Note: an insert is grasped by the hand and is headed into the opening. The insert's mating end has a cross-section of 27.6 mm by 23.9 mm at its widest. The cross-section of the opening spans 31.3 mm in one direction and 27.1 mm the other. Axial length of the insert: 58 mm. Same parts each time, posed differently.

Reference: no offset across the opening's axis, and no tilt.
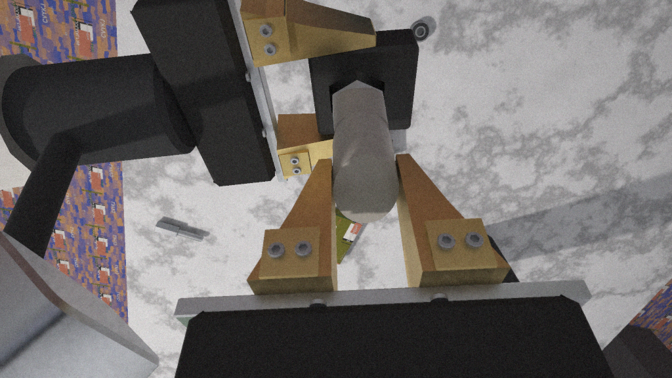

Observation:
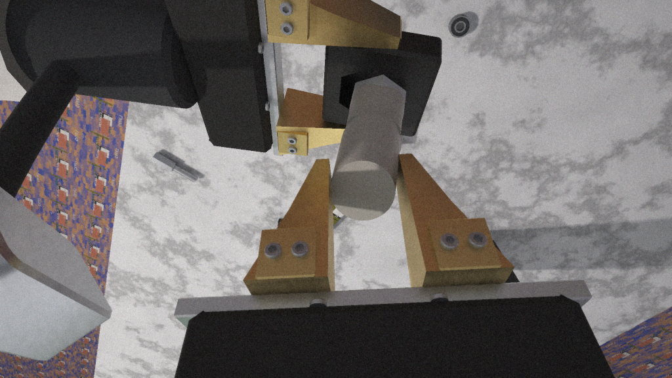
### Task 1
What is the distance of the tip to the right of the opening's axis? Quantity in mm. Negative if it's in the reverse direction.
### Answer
5
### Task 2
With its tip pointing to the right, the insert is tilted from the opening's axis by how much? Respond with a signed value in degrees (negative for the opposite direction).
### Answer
0
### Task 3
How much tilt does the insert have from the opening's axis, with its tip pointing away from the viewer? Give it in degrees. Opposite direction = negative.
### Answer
0
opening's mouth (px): (367, 95)
